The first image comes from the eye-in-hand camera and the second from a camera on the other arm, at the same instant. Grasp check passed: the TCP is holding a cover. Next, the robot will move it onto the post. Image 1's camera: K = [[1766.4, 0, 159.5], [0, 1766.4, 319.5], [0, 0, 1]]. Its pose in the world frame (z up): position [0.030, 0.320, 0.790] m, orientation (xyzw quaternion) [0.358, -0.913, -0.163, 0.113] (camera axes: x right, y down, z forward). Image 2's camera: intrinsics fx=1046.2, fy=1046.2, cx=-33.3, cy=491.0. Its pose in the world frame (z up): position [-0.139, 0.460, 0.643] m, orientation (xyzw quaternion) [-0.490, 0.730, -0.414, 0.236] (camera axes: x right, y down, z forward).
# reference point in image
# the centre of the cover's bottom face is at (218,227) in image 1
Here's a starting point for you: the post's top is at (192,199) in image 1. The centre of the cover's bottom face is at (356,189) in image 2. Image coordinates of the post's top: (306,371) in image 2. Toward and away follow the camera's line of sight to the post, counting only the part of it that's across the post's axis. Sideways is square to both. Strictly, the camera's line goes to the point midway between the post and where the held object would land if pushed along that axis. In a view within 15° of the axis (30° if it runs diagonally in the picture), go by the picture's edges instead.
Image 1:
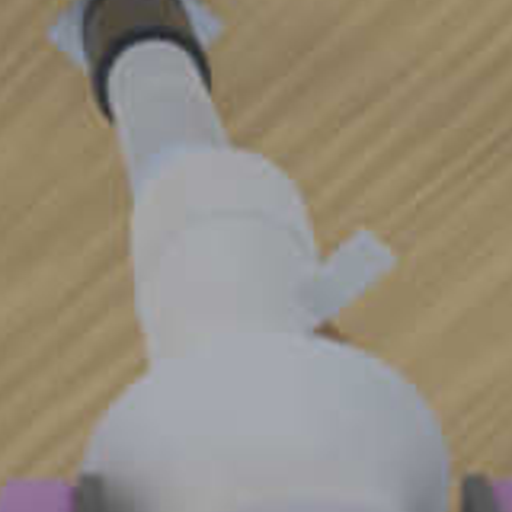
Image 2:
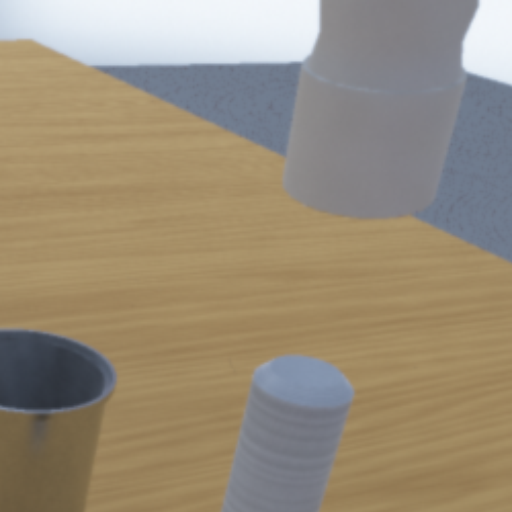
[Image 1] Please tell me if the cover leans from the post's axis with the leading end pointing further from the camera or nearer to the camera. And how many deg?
Nearer, 6 degrees
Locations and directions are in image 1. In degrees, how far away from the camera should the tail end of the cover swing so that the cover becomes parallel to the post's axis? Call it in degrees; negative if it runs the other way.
-6
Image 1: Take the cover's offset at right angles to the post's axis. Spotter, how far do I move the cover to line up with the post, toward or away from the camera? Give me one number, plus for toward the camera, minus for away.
-5 mm
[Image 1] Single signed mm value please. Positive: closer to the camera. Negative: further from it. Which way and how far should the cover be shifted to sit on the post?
-5
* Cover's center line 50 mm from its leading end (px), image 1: (261,479)
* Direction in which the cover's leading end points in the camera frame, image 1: [-0.05, -0.49, 0.87]
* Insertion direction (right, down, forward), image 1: [-0.09, -0.38, 0.92]
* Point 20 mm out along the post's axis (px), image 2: (341,238)
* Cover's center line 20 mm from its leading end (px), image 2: (390,34)
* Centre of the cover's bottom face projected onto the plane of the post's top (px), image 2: (312,358)
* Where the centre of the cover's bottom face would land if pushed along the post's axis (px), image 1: (194,161)
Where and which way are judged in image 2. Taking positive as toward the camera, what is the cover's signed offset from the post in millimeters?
-5 mm
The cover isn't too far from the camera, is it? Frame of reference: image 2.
Yes, it is.
